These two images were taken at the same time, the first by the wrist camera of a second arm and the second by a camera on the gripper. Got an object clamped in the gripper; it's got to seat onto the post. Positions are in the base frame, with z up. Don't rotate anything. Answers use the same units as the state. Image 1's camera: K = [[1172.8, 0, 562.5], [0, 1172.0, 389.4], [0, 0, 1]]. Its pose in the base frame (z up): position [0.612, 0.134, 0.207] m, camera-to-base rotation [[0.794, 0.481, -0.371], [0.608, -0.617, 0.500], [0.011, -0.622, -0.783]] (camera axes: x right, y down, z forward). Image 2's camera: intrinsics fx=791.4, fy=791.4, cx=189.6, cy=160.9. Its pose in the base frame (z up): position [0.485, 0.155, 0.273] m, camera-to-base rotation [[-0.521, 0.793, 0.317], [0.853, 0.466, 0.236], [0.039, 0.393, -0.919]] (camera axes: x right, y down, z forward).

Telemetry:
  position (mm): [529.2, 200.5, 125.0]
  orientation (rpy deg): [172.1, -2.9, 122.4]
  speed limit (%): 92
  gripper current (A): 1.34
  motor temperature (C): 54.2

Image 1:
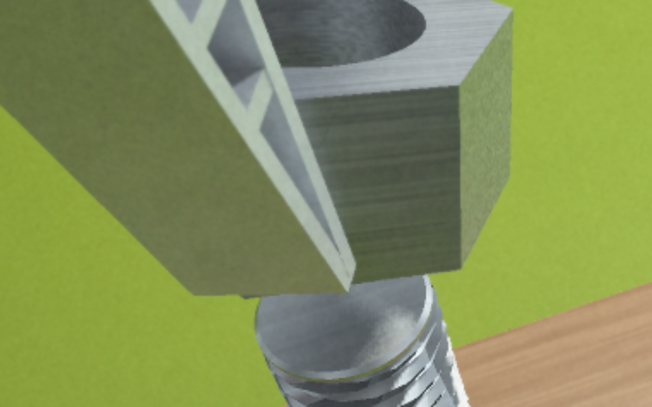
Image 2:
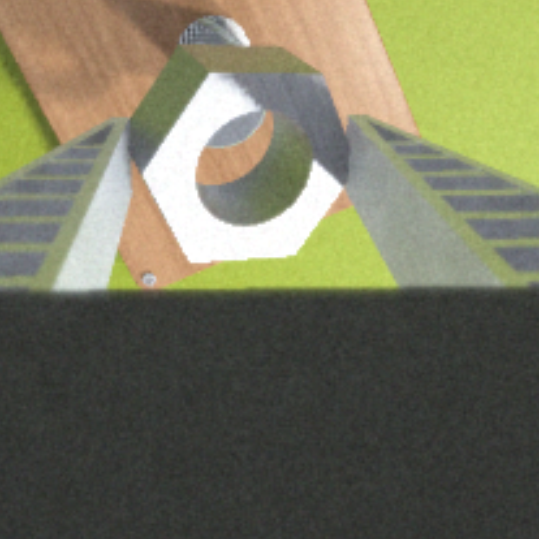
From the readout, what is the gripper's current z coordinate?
125.0
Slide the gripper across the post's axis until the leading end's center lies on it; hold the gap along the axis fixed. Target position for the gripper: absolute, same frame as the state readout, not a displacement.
[526.9, 199.1, 124.7]
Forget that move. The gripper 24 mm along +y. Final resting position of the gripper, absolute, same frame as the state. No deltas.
[529.2, 224.5, 125.0]
